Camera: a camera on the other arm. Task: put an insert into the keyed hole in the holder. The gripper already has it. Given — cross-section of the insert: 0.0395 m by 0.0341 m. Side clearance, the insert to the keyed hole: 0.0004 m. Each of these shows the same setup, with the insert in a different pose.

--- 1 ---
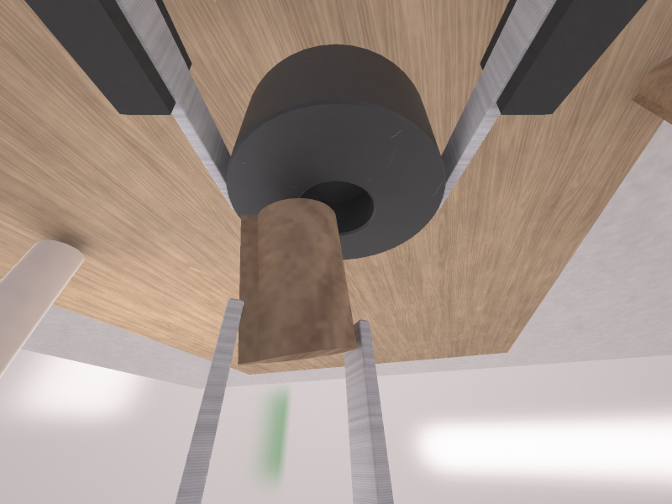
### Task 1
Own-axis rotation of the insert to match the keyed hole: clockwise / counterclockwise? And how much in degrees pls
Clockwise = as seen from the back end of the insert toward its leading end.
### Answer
17° counterclockwise

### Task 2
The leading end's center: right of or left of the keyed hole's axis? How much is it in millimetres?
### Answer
16.9 mm left

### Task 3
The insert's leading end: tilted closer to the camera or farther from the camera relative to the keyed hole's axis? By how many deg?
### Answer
7° closer

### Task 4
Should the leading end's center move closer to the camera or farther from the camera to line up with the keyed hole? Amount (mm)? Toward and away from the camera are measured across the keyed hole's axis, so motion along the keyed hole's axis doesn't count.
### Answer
0.6 mm farther
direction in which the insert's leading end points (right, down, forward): [-0.14, -0.90, 0.42]

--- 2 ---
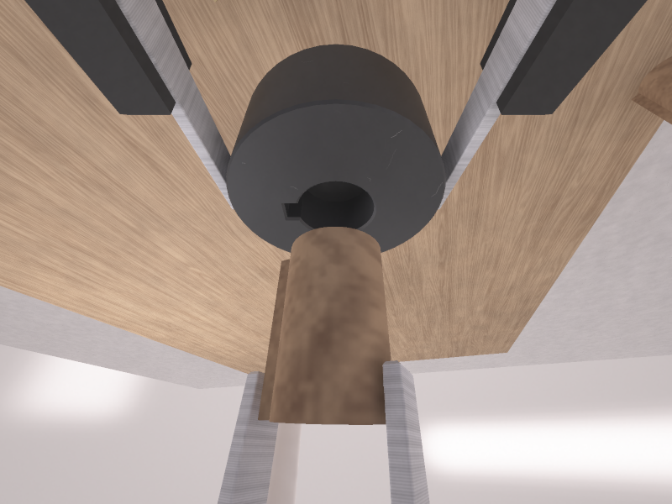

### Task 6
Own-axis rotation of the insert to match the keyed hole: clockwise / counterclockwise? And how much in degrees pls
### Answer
26° clockwise

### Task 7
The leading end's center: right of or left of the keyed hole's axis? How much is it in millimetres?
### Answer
0.1 mm right

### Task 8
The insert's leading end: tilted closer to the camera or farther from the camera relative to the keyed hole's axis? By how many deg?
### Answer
0°

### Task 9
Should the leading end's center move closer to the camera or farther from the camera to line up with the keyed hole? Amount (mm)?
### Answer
5.2 mm farther
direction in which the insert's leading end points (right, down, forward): [0.01, -0.84, 0.53]

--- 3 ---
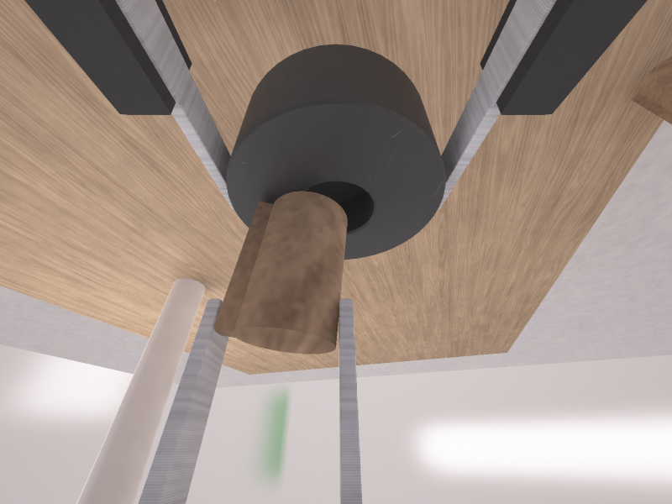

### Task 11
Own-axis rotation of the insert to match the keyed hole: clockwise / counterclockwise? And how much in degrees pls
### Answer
14° counterclockwise

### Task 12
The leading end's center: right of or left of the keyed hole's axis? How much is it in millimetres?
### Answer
11.7 mm left

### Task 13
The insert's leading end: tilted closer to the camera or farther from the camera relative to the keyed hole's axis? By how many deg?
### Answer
0°

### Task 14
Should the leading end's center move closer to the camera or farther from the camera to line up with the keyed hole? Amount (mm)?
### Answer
1.2 mm closer
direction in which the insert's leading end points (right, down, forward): [0.10, -0.84, 0.54]

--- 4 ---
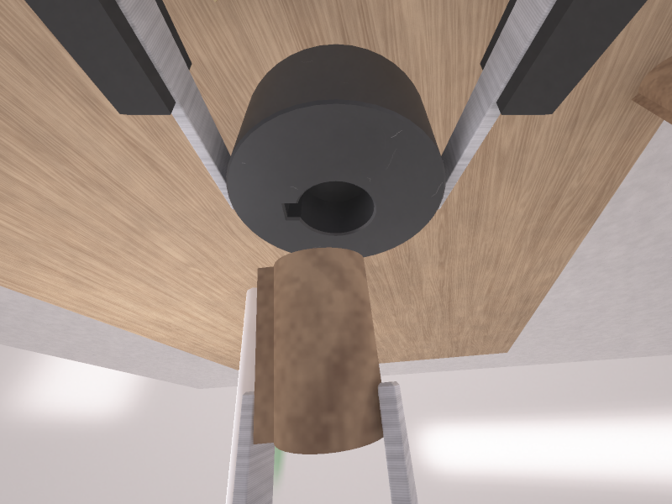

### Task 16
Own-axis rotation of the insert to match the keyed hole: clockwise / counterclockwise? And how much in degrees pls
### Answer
4° clockwise

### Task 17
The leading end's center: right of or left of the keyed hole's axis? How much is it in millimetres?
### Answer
6.3 mm left

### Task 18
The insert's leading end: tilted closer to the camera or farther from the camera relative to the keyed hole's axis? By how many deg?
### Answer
10° closer

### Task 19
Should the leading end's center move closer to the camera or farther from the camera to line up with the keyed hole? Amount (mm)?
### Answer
3.3 mm farther
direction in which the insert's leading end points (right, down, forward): [-0.09, -0.92, 0.37]

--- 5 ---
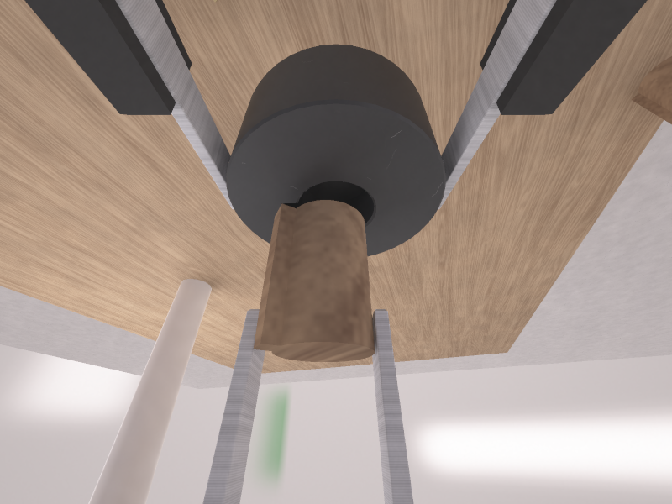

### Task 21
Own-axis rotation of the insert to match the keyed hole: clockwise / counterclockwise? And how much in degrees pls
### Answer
29° counterclockwise

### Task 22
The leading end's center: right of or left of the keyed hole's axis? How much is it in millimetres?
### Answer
4.0 mm left

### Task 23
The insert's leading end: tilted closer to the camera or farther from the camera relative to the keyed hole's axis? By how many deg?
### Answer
0°

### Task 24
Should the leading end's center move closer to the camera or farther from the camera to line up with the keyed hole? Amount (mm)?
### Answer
2.0 mm closer
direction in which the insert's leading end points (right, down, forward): [0.00, -0.85, 0.53]

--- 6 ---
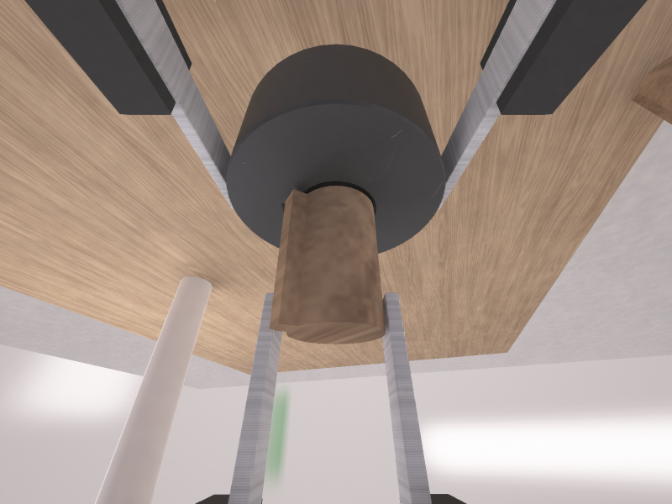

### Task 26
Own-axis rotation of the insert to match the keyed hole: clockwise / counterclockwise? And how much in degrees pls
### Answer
31° counterclockwise

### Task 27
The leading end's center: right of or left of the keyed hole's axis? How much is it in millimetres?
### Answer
0.0 mm

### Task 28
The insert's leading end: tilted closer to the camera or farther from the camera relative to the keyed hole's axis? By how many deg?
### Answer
2° closer

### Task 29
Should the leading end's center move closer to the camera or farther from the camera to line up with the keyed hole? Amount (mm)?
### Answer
0.2 mm farther
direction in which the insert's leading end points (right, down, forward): [0.00, -0.86, 0.50]
